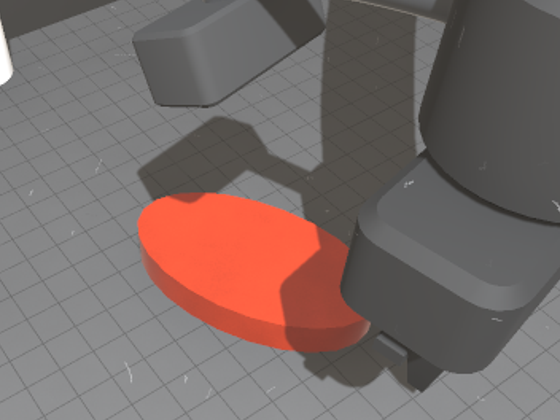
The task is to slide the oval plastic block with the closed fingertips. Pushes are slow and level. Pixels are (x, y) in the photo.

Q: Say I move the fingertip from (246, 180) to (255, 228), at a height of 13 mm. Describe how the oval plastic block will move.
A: It slides along with almost no turn.
